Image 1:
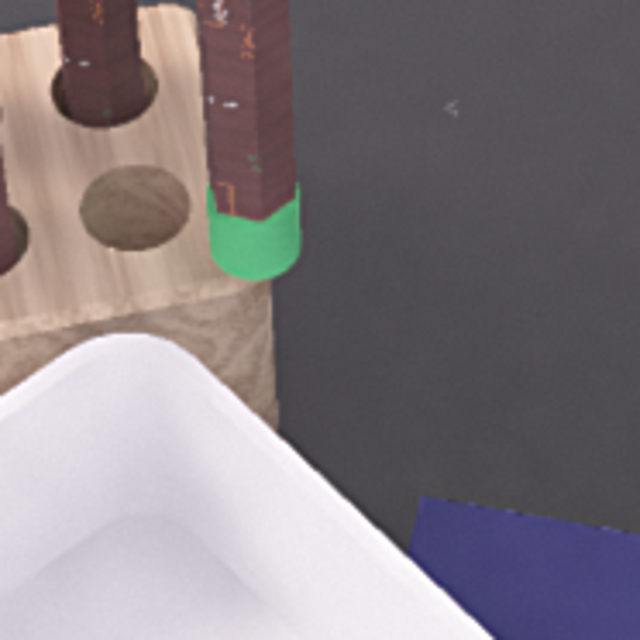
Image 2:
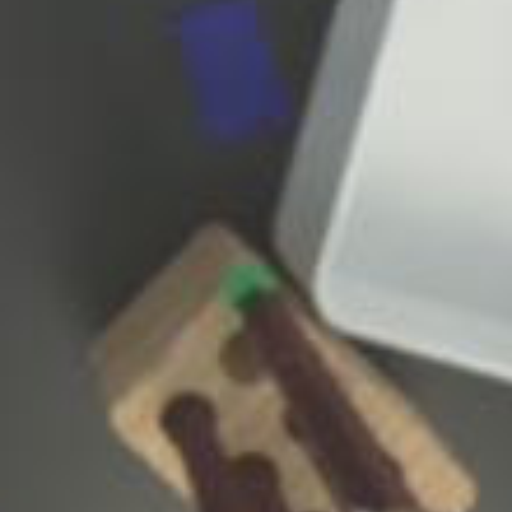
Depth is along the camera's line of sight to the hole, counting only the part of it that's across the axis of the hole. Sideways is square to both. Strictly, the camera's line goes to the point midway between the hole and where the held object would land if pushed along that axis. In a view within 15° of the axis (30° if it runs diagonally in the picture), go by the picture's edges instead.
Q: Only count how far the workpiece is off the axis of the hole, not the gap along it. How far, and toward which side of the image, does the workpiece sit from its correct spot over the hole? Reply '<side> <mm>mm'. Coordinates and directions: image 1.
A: right 13.9mm

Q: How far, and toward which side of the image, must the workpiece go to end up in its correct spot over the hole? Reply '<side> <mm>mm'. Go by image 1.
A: left 13.9mm

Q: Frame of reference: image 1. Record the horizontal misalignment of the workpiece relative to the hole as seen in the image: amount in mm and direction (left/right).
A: 13.9 mm right

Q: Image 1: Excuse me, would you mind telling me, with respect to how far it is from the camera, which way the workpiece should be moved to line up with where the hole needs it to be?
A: Farther from the camera

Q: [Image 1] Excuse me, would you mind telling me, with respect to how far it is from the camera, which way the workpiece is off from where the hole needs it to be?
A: Too near the camera
